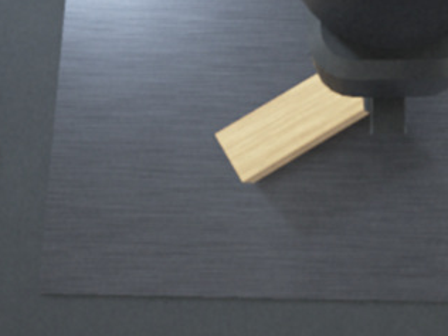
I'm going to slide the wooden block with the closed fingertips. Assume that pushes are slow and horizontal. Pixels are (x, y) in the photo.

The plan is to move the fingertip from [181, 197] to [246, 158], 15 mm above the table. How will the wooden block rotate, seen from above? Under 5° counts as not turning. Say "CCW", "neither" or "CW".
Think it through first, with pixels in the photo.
In the photo, it goes mostly right.
The center of mass is at [298, 121].
The push's line passes through the center of mass.
Pushing right, through the center of mass, slides it with almost no turn.
Answer: neither
